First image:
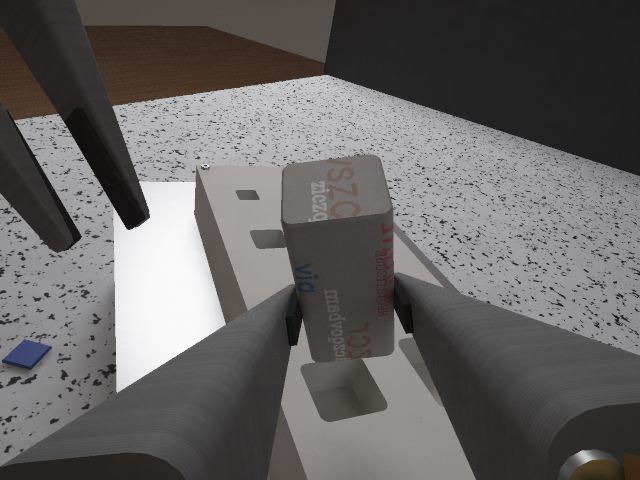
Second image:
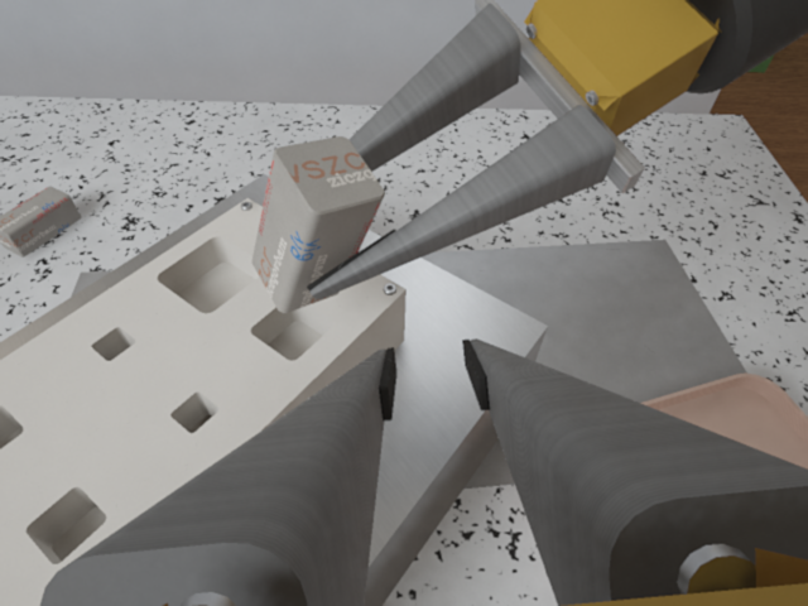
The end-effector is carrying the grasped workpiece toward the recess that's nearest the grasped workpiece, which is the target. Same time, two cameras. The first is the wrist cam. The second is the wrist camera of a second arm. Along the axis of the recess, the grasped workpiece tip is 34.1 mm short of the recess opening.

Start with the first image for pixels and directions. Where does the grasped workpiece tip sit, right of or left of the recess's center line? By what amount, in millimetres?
Left, 3.7 mm
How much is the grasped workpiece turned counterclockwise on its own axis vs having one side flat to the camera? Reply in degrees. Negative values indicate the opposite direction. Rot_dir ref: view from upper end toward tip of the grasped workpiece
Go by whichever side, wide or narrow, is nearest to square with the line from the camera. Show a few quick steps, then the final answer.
Across its tip, its midline runs from [311, 330] to [387, 322]
Square to the camera, that would run from [311, 330] to [387, 322]
So it's rolled about 0°
Answer: 0
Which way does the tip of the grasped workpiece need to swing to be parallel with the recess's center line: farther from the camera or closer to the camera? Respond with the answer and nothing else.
Closer
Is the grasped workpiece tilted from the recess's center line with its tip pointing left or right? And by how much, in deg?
Right, 13°
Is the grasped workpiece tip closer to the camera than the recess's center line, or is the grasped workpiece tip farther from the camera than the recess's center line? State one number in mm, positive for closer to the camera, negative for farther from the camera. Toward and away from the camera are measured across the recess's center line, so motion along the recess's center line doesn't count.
5.4
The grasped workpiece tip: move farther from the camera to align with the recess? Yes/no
Yes
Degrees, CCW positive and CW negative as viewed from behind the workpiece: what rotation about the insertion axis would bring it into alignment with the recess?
18°
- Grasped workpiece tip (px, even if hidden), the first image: [349, 326]
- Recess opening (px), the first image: [343, 386]
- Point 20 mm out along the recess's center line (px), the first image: [354, 348]
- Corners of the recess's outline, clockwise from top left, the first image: [298, 364], [360, 355], [391, 409], [322, 423]
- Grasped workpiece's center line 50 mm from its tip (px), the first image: [336, 212]
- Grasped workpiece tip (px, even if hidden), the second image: [296, 276]
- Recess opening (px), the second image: [292, 326]
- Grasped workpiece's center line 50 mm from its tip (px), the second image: [324, 190]
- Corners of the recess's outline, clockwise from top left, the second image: [247, 331], [292, 293], [337, 322], [292, 363]
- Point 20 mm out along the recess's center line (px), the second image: [286, 296]
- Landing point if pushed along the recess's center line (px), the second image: [306, 330]
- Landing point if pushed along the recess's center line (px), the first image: [330, 393]
